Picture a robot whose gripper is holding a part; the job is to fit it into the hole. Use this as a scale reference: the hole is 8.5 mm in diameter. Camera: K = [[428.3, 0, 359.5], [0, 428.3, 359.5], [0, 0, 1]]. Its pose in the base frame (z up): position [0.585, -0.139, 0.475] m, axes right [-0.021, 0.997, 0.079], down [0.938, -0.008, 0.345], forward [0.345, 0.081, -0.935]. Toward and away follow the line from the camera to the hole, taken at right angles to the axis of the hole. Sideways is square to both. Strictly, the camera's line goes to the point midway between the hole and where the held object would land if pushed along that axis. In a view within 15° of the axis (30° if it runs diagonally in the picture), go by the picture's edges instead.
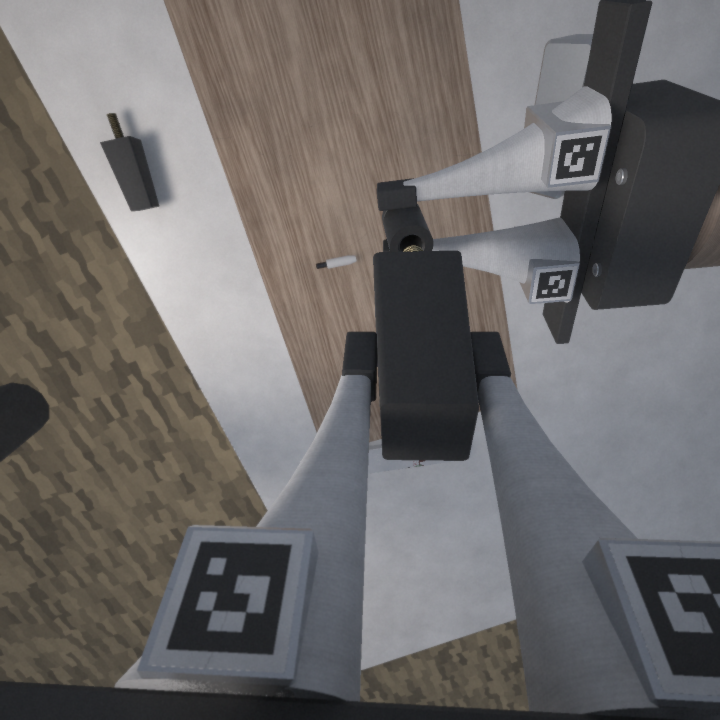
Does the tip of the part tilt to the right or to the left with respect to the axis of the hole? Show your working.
Tip at [413, 255]
50 mm back along its center line: [420, 352]
If it were straight, that would be at [443, 349]
The difference has a component of 22.8 px to the left
At about 3.93 px/mm, that's 22.8 / 3.93 = 5.8 mm
Its rear end leans asin(5.8 / 50) = 7° that way, so its tip points to the right
=> Right

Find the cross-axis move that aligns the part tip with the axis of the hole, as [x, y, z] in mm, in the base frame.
[2.3, 1.6, -0.9]

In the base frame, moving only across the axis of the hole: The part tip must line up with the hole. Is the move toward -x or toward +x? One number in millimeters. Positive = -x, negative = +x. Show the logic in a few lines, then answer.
Move to the right ≈ 0.5 mm, along [-0.38, 0.92, 0.15]
Move away from the viewer ≈ 2.9 mm, along [0.85, 0.40, -0.33]
x: 0.5 × -0.38 + 2.9 × 0.85 = 2.3 mm
=> -2.3

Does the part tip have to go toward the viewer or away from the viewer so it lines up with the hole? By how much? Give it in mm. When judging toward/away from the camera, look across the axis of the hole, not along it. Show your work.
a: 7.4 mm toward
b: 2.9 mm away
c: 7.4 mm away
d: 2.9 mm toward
Tip at [413, 255], hole at [411, 246]
Gap along the axis ≈ 11.6 mm
Pushed straight in, it lands at [408, 240]
Its miss has a component of 7.2 px toward the viewer
Scale that way ≈ 2.46 px/mm
Offset = 7.2 / 2.46 = 2.9 mm
=> b

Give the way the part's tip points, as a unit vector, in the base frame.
[-0.39, 0.12, -0.92]
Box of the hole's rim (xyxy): [400, 235, 422, 256]
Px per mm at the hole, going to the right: 2.8
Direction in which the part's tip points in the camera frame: [0.05, -0.68, 0.73]
